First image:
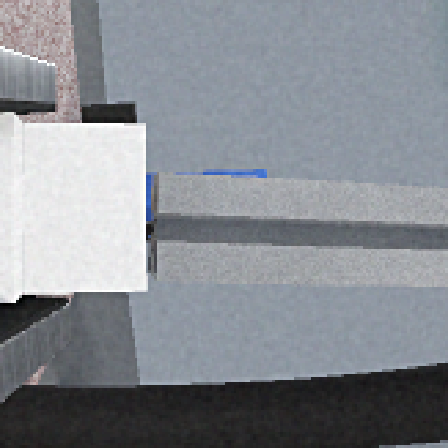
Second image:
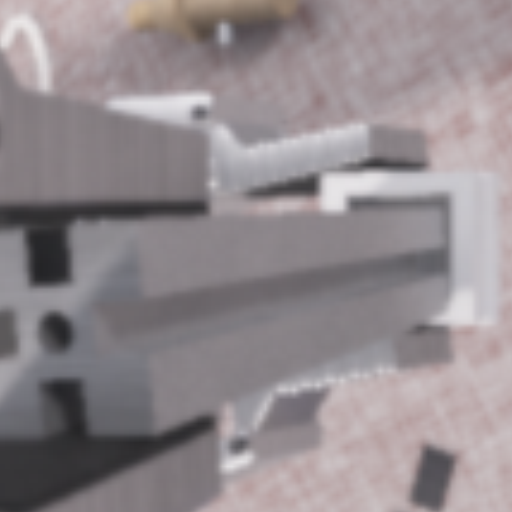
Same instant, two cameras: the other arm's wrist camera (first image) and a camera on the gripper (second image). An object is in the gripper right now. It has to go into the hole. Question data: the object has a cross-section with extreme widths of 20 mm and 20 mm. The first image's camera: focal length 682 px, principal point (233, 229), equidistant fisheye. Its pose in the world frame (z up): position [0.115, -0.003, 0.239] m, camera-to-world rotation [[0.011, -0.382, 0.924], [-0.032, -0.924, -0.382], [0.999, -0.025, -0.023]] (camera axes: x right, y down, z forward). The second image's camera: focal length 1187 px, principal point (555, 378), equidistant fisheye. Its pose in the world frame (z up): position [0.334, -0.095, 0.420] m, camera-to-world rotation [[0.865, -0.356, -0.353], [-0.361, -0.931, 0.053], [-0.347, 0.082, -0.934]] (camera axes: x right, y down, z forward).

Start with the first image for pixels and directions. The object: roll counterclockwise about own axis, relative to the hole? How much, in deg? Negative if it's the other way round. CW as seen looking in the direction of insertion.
3
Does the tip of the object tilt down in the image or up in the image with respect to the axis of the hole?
up
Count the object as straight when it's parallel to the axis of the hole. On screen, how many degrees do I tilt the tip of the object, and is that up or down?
2°, down
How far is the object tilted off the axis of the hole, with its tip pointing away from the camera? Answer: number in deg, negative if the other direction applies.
5
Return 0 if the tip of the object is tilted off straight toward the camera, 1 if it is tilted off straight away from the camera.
1
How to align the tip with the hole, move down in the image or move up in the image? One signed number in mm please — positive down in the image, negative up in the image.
-3
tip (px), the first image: (153, 225)
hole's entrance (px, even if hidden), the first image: (134, 210)
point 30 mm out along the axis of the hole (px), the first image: (281, 209)
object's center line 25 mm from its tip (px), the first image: (278, 229)
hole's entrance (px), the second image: (397, 248)
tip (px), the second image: (394, 263)
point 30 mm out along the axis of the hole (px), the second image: (363, 247)
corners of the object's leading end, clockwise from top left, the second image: (340, 214), (441, 207), (449, 313), (348, 318)
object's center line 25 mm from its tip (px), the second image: (354, 271)
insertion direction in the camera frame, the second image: [0.06, -0.10, 0.99]
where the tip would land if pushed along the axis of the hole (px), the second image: (398, 263)
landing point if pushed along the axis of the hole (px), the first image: (135, 225)
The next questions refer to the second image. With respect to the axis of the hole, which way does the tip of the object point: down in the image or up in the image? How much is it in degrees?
up, 3°
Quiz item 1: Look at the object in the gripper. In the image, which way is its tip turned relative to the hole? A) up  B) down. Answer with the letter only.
A
